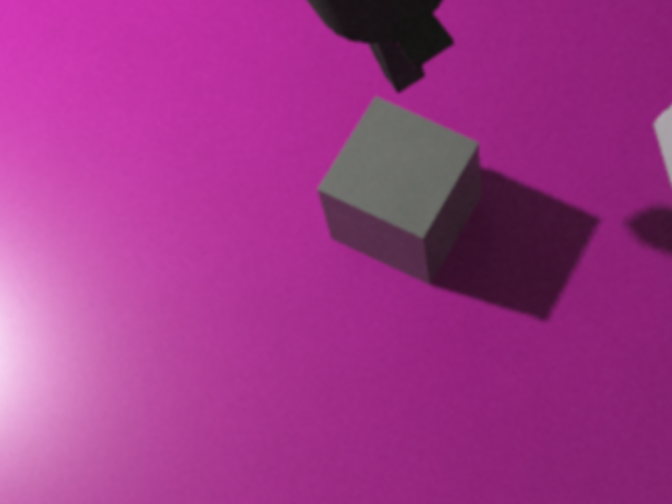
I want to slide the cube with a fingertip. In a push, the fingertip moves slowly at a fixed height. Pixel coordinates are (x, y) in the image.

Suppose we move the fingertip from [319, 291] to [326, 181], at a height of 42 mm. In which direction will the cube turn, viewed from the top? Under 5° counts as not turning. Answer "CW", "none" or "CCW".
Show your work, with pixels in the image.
In the image, it goes mostly up.
The center of mass is at [403, 192]. Projected to the push's height, it's at [401, 182].
The push's line passes left of the center of mass.
Pushing up, left of the center of mass, turns it clockwise.
Answer: CW
